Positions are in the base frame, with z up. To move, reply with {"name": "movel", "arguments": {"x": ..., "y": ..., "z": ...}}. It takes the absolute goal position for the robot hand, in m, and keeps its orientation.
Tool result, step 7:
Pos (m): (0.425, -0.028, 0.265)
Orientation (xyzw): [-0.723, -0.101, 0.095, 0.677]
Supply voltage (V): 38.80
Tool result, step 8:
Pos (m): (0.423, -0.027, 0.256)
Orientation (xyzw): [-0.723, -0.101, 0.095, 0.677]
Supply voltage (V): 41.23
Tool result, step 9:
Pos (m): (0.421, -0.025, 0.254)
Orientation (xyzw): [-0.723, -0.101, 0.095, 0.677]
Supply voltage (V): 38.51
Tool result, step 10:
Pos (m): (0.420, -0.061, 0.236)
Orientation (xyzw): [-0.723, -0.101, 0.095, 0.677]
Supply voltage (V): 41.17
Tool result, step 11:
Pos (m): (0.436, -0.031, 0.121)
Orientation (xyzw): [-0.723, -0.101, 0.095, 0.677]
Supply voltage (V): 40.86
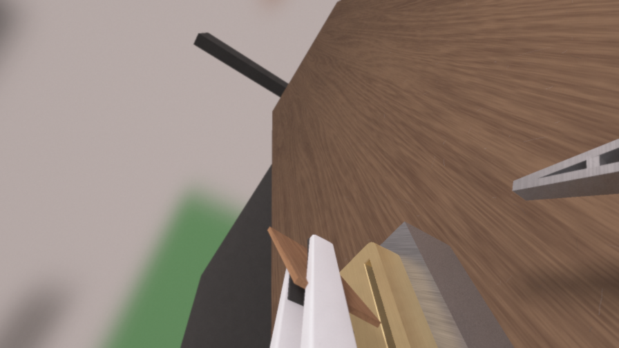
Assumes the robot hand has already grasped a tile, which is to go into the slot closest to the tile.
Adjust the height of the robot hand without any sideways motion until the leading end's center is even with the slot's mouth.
{"name": "movel", "arguments": {"x": 0.436, "y": -0.031, "z": 0.102}}
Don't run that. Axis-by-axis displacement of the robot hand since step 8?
(0.013, -0.004, -0.135)
